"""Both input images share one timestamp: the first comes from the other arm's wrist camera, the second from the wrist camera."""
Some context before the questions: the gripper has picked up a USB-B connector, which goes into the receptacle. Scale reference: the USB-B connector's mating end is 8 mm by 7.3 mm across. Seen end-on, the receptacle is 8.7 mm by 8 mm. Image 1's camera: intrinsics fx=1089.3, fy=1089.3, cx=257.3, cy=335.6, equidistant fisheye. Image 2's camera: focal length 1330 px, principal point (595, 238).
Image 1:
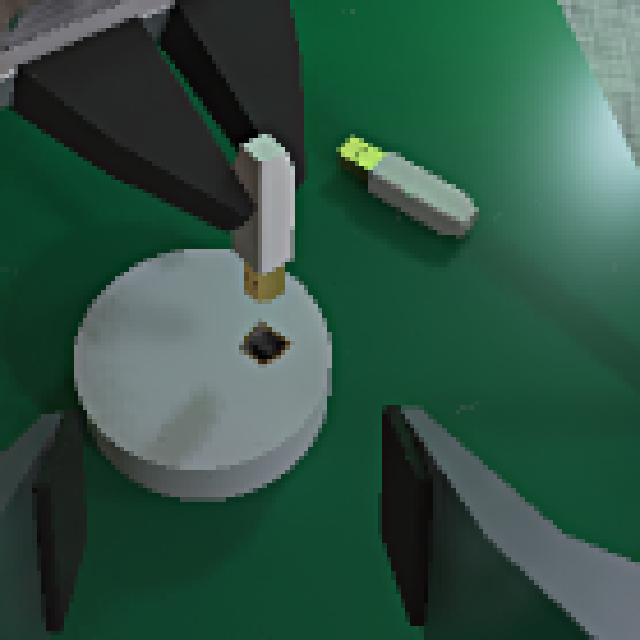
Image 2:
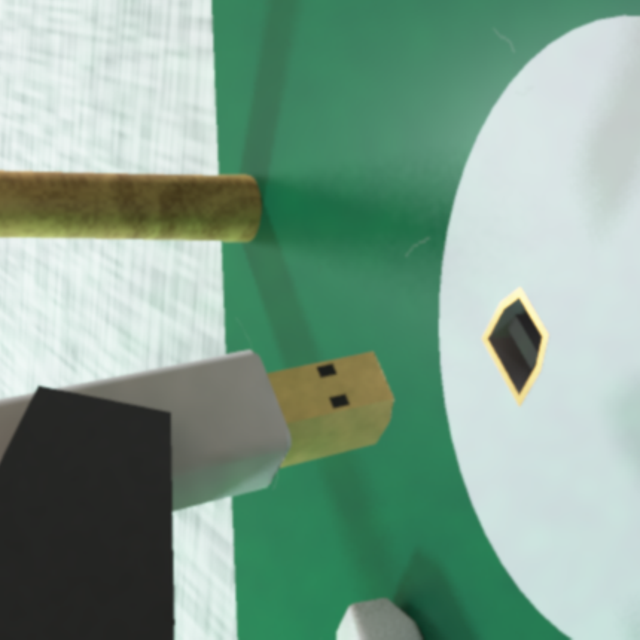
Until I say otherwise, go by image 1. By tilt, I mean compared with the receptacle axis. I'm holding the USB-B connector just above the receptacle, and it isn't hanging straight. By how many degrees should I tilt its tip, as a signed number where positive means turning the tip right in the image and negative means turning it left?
2°
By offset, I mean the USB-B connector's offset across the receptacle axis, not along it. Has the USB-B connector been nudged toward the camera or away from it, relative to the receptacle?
Away from it
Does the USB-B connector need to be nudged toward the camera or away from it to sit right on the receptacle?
Toward it
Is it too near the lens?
No
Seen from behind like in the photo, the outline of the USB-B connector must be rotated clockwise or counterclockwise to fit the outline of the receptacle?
counterclockwise
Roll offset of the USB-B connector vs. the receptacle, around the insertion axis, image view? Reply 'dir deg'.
cw 12
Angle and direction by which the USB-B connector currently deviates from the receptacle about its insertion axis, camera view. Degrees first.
12° clockwise
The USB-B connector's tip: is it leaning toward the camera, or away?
toward
